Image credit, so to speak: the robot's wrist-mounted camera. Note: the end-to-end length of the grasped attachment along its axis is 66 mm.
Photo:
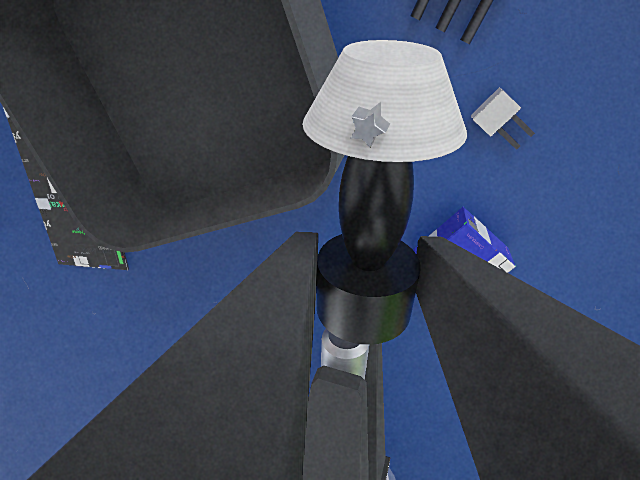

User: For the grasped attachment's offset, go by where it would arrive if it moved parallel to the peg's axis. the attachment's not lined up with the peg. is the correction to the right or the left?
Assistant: to the left

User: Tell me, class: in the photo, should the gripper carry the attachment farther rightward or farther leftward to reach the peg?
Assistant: It should carry it farther leftward.
